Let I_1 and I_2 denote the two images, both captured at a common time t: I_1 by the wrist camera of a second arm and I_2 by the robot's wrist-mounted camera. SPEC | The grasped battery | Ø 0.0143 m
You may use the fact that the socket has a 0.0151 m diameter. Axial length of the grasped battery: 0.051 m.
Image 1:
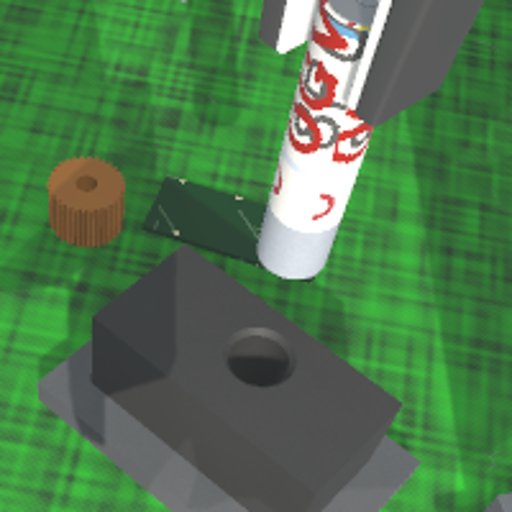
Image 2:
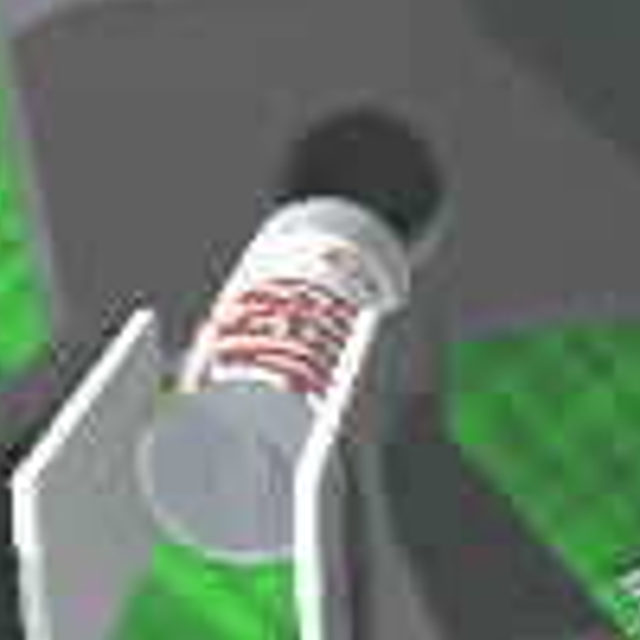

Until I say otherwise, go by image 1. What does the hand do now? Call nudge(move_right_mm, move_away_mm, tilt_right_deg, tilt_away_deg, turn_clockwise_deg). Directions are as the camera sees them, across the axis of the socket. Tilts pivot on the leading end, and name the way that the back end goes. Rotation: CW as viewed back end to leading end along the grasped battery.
nudge(0.0, 0.1, 0, 0, 0)
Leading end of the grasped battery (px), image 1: [291, 253]
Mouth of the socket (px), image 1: [259, 356]
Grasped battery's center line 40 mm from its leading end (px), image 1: [349, 63]
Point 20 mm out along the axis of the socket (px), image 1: [277, 298]
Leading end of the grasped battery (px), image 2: [328, 276]
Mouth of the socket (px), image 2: [366, 194]
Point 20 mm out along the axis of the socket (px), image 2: [344, 241]
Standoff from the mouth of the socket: 33 mm
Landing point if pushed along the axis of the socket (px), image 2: [366, 193]
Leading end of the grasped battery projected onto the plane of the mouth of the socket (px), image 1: [259, 357]

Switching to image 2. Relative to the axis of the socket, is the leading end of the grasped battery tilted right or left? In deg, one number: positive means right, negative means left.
0
